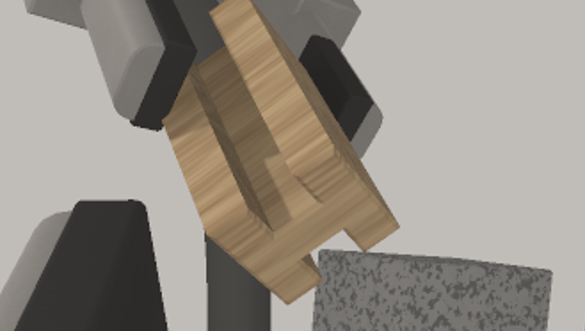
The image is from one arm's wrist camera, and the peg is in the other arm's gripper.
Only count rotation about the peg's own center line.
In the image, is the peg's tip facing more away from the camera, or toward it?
Toward

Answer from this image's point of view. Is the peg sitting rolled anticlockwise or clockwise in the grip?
Clockwise

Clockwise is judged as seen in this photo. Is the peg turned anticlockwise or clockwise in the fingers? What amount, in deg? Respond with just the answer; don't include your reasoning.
Clockwise, 31 degrees

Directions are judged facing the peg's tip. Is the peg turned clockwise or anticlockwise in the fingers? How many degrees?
Clockwise, 31 degrees
